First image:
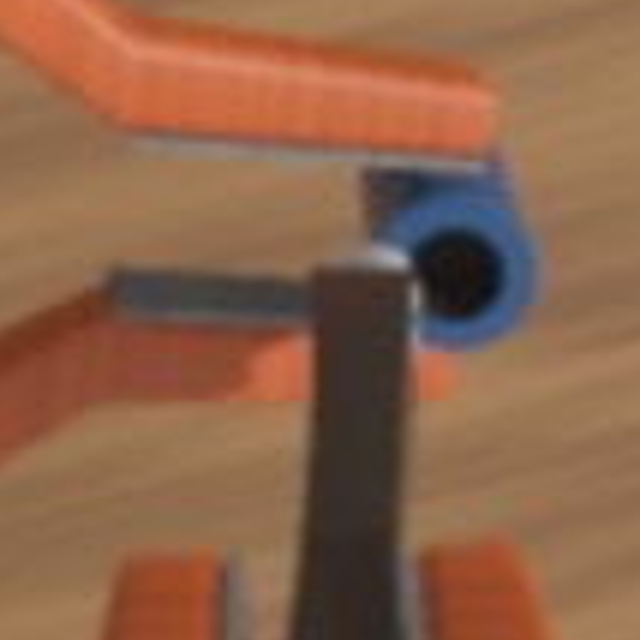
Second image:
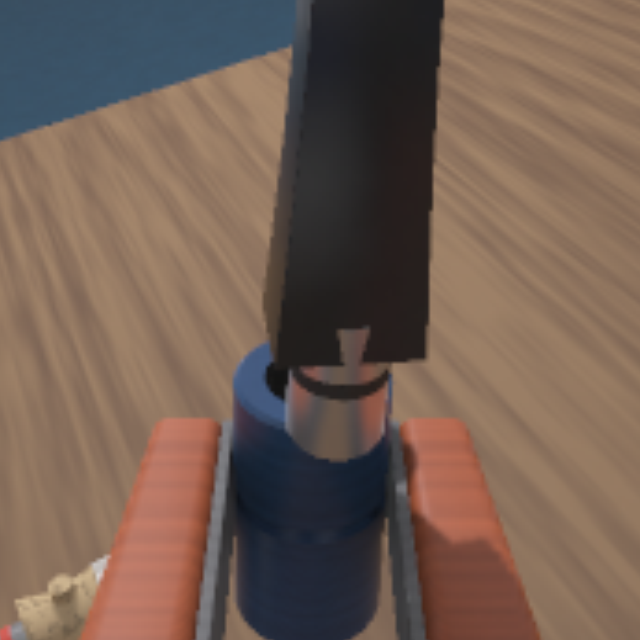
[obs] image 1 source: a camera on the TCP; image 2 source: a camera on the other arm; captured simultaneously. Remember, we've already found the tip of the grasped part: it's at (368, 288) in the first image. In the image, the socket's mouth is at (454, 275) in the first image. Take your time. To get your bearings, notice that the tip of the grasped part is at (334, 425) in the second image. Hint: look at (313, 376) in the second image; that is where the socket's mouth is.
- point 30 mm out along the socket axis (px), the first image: (496, 455)
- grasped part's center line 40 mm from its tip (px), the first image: (352, 566)
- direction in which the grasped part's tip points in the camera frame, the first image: [0.07, -0.30, 0.95]
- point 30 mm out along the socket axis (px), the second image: (323, 18)
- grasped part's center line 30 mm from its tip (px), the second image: (363, 62)
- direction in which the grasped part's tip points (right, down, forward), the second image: [-0.05, 0.87, 0.48]
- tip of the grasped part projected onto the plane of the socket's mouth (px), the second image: (334, 430)
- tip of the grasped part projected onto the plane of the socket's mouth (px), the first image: (368, 286)
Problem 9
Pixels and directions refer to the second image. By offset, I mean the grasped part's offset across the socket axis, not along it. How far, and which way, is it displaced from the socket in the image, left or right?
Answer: 1.8 mm right
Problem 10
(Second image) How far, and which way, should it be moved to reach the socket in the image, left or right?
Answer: 1.8 mm left
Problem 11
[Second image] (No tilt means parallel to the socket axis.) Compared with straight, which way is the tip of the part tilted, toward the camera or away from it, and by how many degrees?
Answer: Away from the camera, 3°
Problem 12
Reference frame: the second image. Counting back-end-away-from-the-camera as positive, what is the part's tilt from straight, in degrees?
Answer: -3 degrees
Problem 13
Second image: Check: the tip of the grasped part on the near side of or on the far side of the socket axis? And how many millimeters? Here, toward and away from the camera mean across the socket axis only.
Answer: near side, 6.2 mm
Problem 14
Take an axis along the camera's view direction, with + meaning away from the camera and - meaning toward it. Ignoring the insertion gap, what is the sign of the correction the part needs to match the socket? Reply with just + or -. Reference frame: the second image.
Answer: +
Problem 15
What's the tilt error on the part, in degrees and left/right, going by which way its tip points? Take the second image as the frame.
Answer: 2° left
